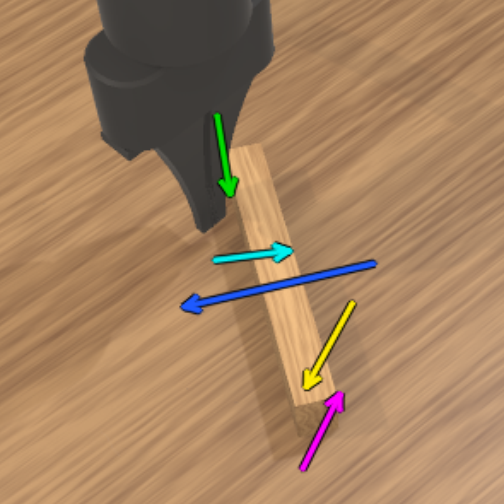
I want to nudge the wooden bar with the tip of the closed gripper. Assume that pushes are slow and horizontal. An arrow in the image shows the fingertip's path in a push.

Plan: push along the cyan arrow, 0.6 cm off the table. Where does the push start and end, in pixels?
From (215, 260) to (289, 250)

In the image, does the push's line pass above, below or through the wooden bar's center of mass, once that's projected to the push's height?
Above it

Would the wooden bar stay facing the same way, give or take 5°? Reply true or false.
false
